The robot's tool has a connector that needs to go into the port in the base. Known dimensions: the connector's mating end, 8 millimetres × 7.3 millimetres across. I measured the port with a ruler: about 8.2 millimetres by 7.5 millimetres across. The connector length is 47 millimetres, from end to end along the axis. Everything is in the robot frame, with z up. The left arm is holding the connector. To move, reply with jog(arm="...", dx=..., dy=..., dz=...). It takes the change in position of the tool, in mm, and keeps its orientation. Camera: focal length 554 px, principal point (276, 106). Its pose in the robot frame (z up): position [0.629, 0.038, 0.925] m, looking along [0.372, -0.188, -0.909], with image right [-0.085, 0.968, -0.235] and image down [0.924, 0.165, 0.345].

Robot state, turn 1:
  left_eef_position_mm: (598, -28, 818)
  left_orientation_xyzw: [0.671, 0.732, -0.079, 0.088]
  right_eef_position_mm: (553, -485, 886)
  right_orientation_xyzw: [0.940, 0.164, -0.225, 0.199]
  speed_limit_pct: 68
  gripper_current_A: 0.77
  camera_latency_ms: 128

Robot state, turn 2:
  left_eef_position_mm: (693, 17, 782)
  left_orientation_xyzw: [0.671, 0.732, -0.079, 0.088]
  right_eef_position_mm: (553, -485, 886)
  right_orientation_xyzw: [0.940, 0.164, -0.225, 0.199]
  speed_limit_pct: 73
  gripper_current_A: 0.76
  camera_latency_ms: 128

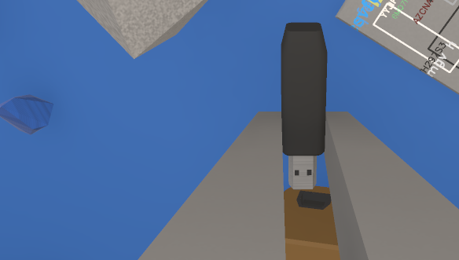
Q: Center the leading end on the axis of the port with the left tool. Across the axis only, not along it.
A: jog(arm="left", dx=0, dy=3, dz=-3)
